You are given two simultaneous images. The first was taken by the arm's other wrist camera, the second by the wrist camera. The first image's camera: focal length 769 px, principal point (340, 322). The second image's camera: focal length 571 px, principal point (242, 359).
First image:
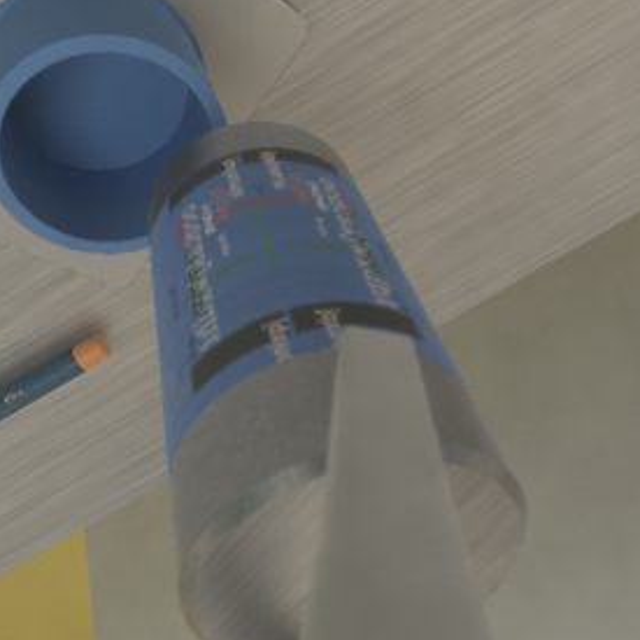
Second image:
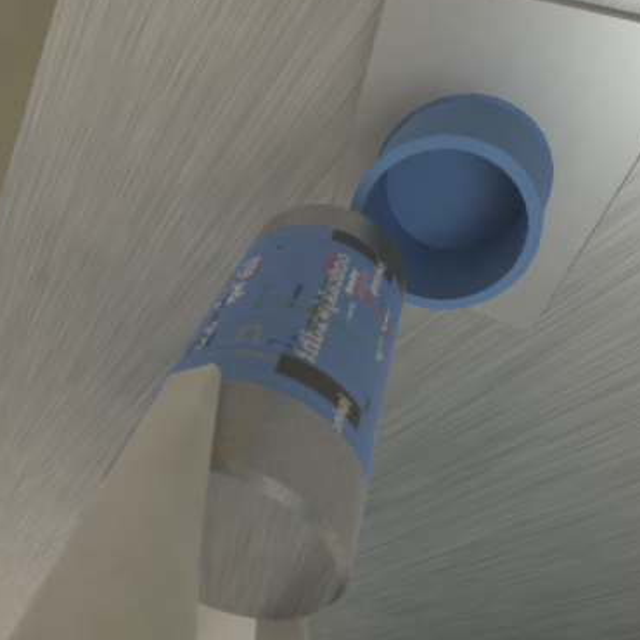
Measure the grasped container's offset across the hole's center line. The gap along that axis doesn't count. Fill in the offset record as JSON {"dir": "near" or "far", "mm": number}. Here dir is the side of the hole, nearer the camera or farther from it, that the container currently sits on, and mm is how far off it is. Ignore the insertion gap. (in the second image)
{"dir": "far", "mm": 19}
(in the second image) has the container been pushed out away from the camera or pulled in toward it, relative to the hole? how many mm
pushed out away from the camera, 19 mm
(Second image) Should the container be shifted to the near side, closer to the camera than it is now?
Yes
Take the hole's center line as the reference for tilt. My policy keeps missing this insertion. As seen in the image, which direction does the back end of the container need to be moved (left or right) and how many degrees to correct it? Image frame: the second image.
Left, 6.2 degrees
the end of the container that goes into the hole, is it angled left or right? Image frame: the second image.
left
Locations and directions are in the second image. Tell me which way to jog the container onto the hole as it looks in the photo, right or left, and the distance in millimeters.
Right, 28 millimeters
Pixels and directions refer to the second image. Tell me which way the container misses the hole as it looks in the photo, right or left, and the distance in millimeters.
Left, 28 millimeters
